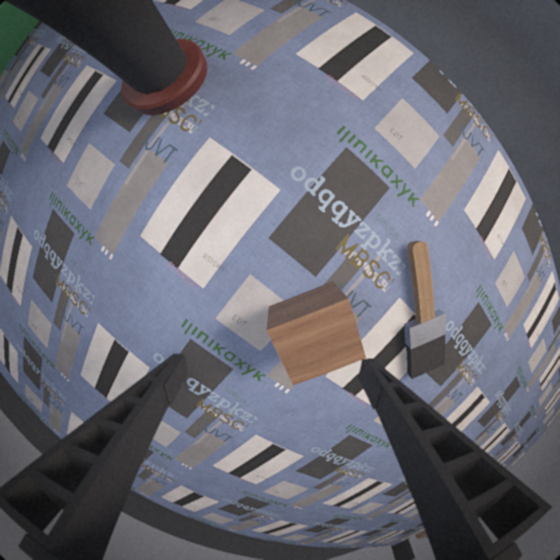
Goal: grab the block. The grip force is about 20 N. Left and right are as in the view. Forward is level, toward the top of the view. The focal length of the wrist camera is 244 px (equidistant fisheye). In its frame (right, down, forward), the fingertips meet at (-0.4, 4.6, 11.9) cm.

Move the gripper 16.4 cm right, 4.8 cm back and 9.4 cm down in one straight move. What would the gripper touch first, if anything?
The block

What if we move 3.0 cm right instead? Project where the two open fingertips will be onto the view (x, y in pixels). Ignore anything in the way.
(241, 367) and (407, 363)

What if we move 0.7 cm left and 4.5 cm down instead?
(197, 329) and (329, 333)
